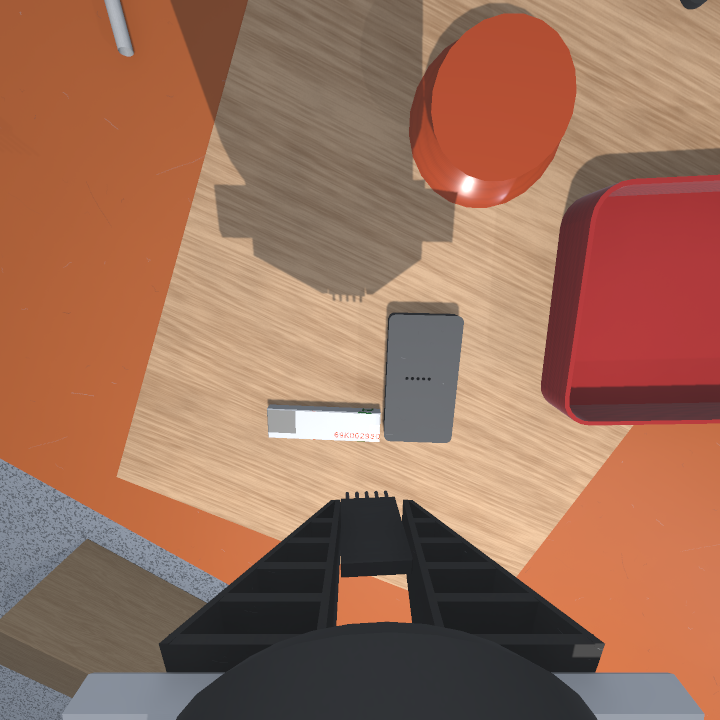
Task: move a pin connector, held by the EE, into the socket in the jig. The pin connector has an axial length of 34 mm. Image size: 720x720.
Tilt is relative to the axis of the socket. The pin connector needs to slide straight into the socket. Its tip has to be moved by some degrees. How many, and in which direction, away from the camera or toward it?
6 degrees, toward the camera.

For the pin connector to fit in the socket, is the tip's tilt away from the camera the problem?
Yes

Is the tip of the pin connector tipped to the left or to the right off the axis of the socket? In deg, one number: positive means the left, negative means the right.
+7
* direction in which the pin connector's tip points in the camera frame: [-0.06, -0.14, 0.99]
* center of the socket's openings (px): (418, 378)

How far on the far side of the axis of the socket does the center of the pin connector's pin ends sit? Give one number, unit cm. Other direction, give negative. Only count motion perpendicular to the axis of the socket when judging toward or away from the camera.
+0.75
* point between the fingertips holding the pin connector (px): (371, 517)
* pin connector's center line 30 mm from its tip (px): (375, 556)
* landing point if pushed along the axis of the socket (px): (368, 399)
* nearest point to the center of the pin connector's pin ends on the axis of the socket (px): (455, 460)

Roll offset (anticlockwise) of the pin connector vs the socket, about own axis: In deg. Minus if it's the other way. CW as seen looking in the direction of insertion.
+1
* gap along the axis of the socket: 8.92 cm
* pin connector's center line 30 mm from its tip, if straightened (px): (364, 567)
